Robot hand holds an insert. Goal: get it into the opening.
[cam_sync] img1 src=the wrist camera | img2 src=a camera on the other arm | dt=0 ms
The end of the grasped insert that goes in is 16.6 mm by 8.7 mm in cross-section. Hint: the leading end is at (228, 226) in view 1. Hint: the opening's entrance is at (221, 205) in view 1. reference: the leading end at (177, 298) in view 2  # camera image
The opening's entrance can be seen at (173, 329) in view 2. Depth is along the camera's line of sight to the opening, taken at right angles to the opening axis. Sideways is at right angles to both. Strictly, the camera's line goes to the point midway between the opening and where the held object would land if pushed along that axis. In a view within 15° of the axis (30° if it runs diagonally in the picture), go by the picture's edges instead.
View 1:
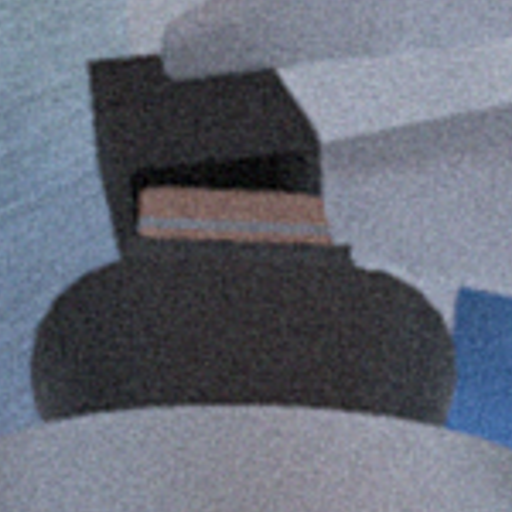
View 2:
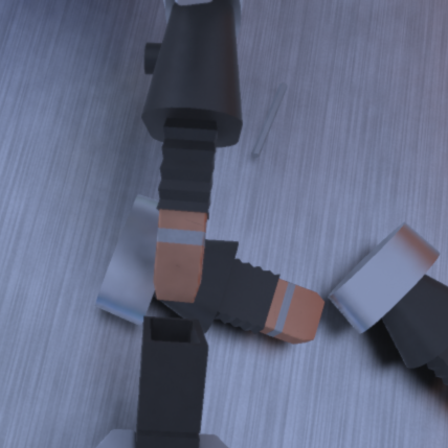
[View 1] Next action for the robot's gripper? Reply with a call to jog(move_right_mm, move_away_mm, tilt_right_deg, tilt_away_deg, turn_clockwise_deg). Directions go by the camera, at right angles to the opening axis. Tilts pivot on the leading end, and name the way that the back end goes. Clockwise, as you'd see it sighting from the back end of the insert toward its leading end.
jog(0.2, 0.4, 6, 3, -8)
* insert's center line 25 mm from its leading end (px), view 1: (240, 334)
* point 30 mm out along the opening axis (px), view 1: (275, 331)
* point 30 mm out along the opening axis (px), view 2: (185, 177)
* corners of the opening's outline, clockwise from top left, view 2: (150, 317), (192, 320), (200, 343), (150, 340)
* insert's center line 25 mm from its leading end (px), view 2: (189, 170)
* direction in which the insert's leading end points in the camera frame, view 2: [-0.09, 0.99, 0.13]
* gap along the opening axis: 7 mm
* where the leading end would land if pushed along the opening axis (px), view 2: (174, 329)
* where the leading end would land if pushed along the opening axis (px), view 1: (218, 202)
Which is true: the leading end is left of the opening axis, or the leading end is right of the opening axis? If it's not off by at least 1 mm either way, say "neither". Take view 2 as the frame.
neither
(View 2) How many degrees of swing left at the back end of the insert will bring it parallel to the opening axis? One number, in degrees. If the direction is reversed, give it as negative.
+1
